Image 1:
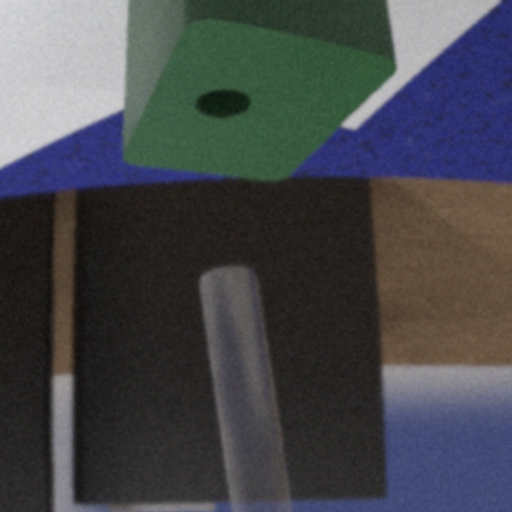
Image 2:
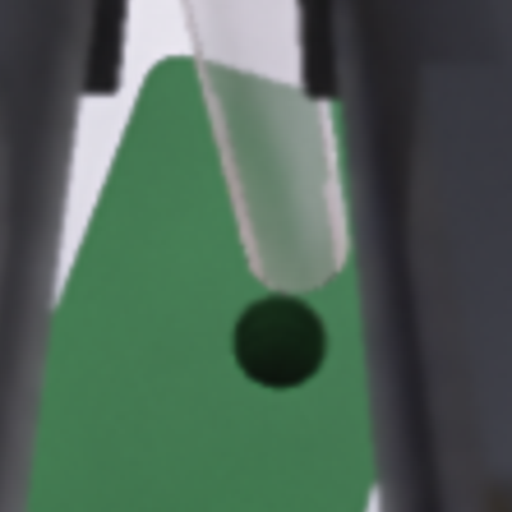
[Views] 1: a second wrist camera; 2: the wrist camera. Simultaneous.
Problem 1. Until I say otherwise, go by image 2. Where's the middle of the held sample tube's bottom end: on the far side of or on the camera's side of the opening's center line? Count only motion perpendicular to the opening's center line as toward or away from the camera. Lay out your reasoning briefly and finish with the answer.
Image 2: leading end at [297, 247], opening at [279, 341]
Image 1: leading end at [227, 274], opening at [223, 104]
Let g be the gap along the axis, d the offset away from image 2's camera, and s the offset to the right in image 2
s ≈ 0.7 mm
In image 2 it looks 8.4 mm out along the axis: 0.33 g + 0.94 d = 8.4
In image 1 it looks 28.7 mm out along the axis: 0.85 g + 0.52 d - 0.08 s = 28.7
Solving: g = 36.1 mm, d = -3.7 mm
=> camera's side
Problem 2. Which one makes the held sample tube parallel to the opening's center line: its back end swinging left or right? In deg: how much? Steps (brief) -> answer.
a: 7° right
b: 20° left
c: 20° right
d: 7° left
Leading end at [297, 247]
30 mm back along its center line: [268, 106]
If it were straight, that would be at [314, 102]
The difference has a component of 44.4 px left
At about 12.74 px/mm, that's 44.4 / 12.74 = 3.5 mm
Its back end leans asin(3.5 / 30) = 7° that way, so its leading end points right
=> a
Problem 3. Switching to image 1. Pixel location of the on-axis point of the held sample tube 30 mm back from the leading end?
[253, 450]
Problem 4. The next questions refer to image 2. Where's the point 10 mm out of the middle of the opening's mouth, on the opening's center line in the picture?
[282, 308]
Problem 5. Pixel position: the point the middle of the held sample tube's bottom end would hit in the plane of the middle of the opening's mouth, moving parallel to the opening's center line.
[281, 376]
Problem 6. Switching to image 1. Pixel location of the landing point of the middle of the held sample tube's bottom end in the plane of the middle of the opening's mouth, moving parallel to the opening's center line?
[222, 94]
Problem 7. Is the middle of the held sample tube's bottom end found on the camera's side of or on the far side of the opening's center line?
camera's side
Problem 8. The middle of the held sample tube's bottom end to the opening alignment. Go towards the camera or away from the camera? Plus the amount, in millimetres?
away, 3.8 mm
